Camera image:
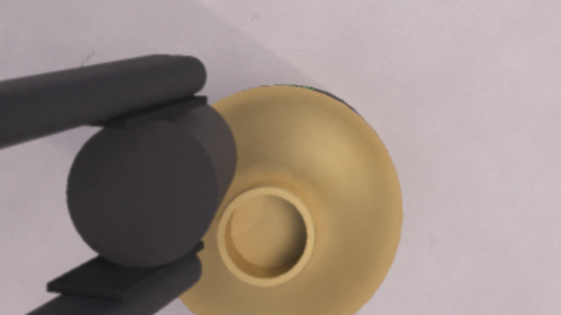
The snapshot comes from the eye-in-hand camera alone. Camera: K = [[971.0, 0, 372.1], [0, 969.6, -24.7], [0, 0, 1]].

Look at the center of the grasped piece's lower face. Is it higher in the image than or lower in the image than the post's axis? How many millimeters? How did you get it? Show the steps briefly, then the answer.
Leading end at [173, 157], post at [265, 236]
Gap along the axis ≈ 1.4 mm
Pushed straight on, it lands at [174, 156]
Its miss has a component of 80.3 px up in the image
Scale that way ≈ 6.03 px/mm
Offset = 80.3 / 6.03 = 13.3 mm
=> Higher, 13.3 mm

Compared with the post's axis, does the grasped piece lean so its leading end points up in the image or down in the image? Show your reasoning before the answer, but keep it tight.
Leading end at [173, 157]
20 mm back along its center line: [150, 183]
If it were straight, that would be at [151, 167]
The difference has a component of 16.8 px down in the image
At about 6.9 px/mm, that's 16.8 / 6.9 = 2.4 mm
Its rear end leans asin(2.4 / 20) = 7° that way, so its leading end points up in the image
=> Up
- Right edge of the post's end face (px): [316, 236]
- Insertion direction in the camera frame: [-0.04, 0.11, 0.99]
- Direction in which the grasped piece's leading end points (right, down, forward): [-0.03, -0.01, 1.00]
